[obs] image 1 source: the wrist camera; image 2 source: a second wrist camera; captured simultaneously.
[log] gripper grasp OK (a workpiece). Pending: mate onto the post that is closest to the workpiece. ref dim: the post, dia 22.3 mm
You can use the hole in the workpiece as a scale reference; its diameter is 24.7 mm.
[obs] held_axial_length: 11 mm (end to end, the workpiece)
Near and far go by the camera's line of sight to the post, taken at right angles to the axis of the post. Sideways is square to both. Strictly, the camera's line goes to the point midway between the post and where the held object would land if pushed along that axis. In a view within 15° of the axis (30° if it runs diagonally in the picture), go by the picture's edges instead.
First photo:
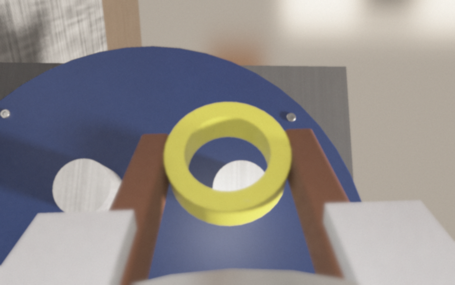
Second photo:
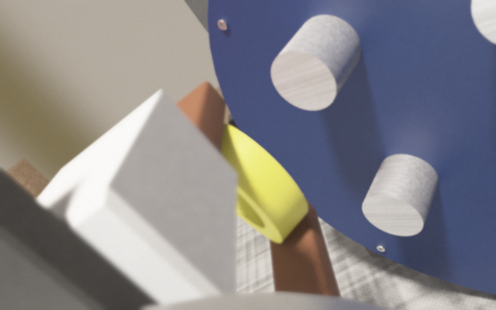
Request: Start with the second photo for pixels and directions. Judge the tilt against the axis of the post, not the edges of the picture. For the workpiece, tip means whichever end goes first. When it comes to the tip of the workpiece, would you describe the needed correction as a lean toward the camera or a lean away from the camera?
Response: Away
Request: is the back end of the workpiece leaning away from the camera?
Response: yes
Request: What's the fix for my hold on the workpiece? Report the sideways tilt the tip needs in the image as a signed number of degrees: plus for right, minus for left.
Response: -7.7°
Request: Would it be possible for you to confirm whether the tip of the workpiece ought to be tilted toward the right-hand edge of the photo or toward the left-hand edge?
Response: It ought to be tilted toward the left-hand edge.
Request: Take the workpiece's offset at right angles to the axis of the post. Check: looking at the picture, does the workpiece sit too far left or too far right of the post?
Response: Too far right
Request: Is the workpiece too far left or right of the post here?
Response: right
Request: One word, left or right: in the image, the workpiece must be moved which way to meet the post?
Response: left
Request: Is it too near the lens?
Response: No
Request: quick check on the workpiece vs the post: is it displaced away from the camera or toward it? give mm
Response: away from the camera, 4.2 mm
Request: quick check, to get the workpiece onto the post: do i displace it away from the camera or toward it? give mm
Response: toward the camera, 4.2 mm
